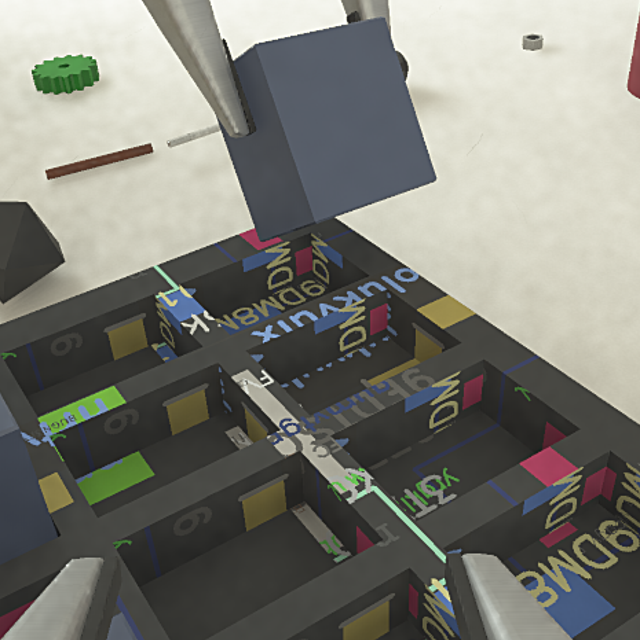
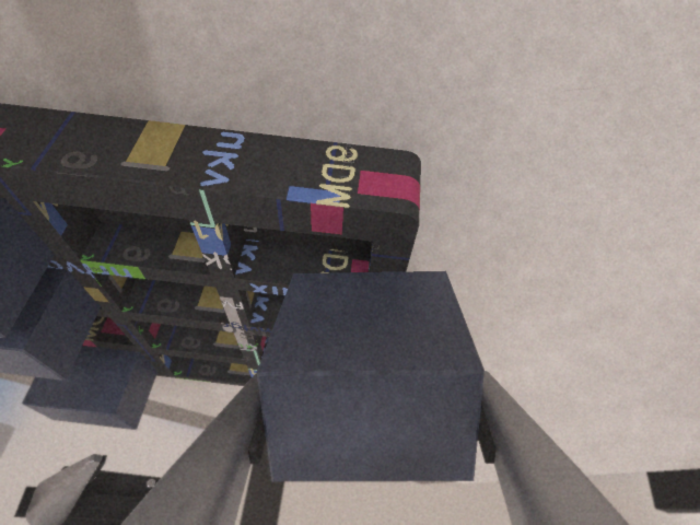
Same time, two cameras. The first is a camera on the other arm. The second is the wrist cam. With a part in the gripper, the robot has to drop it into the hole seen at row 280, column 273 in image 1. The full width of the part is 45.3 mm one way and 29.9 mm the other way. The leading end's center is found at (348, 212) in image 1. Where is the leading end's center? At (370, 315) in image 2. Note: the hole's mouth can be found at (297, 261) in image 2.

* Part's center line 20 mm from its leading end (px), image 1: (326, 146)
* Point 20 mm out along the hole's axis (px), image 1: (267, 220)
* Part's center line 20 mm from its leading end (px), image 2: (370, 352)
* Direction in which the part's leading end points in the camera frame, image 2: [0.02, -0.38, 0.92]
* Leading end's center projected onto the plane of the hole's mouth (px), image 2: (374, 275)
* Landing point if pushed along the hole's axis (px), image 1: (349, 255)
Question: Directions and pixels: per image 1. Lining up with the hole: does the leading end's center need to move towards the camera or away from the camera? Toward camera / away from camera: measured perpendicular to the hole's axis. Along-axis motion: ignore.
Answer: Towards
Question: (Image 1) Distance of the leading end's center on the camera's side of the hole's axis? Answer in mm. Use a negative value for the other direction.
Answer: -10.7
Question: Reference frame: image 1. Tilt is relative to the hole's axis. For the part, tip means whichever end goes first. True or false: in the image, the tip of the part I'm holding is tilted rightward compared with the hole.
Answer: True
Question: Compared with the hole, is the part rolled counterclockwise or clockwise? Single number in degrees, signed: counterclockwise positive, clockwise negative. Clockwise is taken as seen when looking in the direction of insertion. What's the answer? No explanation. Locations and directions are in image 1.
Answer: +7
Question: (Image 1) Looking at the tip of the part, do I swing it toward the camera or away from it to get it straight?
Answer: Away
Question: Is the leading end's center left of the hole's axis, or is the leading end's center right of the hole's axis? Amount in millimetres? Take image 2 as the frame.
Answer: 25.3 mm right
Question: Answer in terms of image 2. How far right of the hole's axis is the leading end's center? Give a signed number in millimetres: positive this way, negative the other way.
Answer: +25.3
